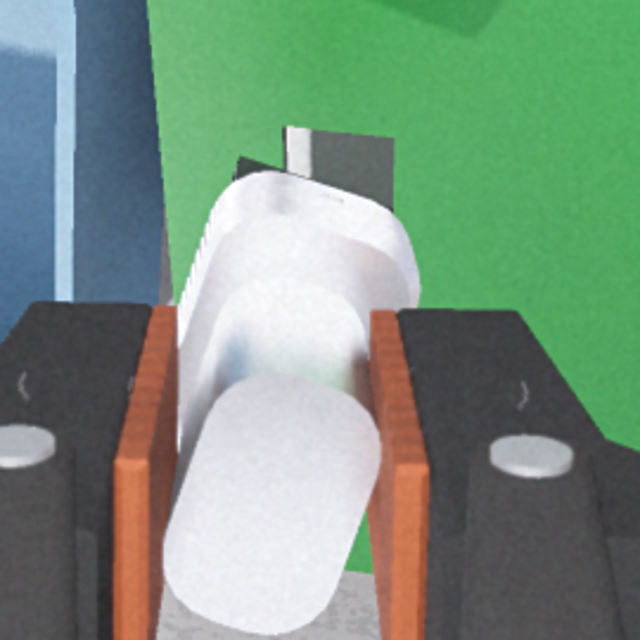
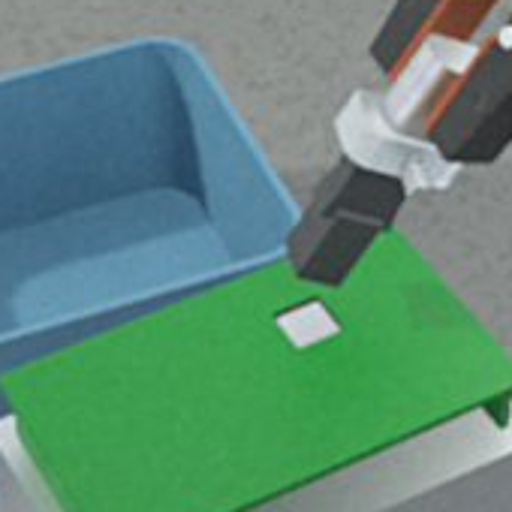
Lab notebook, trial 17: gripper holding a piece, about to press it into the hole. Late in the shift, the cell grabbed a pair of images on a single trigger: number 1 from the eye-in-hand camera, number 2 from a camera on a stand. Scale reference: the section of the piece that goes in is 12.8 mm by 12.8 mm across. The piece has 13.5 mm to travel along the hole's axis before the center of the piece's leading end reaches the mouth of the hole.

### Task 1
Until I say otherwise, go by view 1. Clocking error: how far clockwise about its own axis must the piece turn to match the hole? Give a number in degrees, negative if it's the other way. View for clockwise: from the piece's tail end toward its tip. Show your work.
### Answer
Across its tip, its midline runs from (224, 207) to (327, 242)
Matched to the hole, that would run from (221, 223) to (330, 226)
So it's rolled about 18° clockwise
=> -18

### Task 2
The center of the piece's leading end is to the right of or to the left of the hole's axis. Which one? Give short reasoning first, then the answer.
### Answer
Tip at (275, 224), hole at (338, 175)
Gap along the axis ≈ 13.5 mm
Pushed straight in, it lands at (297, 148)
Its miss has a component of 46.3 px left
Scale that way ≈ 8.46 px/mm
Offset = 46.3 / 8.46 = 5.5 mm
=> Left

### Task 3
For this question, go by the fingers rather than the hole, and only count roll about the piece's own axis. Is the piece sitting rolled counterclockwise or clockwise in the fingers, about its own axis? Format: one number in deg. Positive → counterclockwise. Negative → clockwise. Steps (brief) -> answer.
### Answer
Across its tip, its midline runs from (224, 207) to (327, 242)
Square in the fingers, that would run from (221, 223) to (330, 225)
So it's rolled about 18° clockwise
=> -18

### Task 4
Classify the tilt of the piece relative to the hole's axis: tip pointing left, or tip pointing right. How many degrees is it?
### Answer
Left, 5°

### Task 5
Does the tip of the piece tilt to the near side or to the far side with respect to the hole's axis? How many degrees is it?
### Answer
Far side, 29°

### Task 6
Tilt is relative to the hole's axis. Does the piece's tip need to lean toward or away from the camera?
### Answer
It needs to lean toward the camera.

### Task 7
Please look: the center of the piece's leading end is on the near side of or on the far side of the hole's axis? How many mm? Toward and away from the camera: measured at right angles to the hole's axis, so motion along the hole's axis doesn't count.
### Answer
Near side, 2.4 mm

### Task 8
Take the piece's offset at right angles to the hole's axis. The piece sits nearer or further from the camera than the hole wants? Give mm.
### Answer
Nearer, 2.4 mm.
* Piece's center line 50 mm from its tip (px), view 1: (273, 388)
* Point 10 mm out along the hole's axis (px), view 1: (324, 232)
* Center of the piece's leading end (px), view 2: (310, 265)
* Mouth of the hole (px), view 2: (308, 320)
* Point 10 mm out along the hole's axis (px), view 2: (308, 292)
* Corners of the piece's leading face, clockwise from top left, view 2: (284, 243), (325, 253), (336, 288), (294, 278)
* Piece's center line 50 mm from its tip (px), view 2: (413, 123)
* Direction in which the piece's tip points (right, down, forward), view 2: [-0.45, 0.73, 0.51]
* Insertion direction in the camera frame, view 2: [0.04, 0.78, 0.62]
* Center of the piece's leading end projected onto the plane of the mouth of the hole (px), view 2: (310, 303)

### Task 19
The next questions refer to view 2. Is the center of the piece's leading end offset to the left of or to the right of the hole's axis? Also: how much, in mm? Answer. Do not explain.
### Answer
Right, 0.6 mm

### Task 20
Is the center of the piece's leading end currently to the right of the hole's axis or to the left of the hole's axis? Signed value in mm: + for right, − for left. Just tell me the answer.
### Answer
0.6

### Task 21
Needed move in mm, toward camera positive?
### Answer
6.0 mm

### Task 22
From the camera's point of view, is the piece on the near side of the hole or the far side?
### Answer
The far side.
